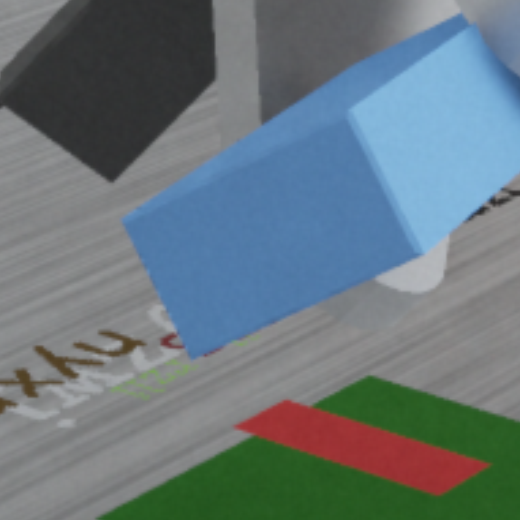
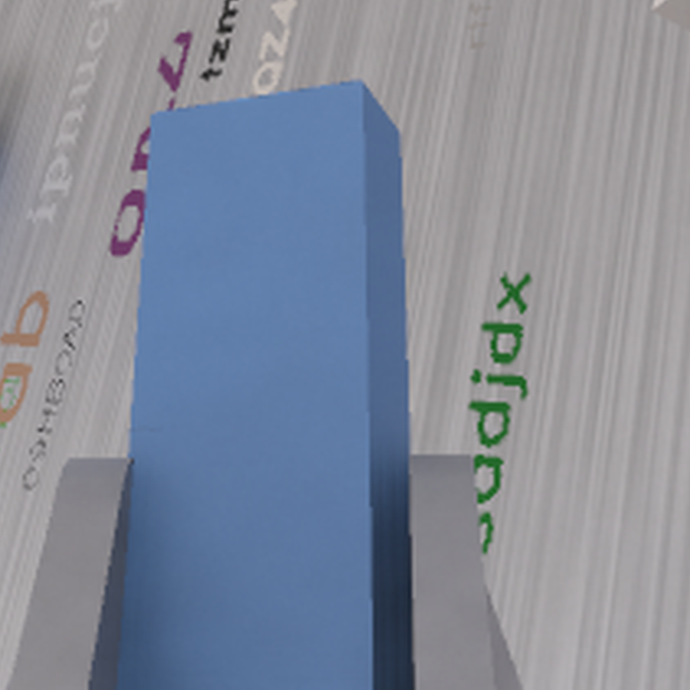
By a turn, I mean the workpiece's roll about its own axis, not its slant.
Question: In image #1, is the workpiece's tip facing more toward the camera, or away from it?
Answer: Toward
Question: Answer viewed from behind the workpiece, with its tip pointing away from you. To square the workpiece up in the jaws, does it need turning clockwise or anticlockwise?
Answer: Clockwise
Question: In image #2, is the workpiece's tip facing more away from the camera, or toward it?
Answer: Away
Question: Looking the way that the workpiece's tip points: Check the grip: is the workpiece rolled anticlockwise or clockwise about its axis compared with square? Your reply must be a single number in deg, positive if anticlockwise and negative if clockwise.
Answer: 17
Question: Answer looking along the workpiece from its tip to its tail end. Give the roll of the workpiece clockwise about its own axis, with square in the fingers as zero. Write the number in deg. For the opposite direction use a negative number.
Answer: 17
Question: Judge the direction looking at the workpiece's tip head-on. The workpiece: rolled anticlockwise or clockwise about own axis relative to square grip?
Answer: Clockwise
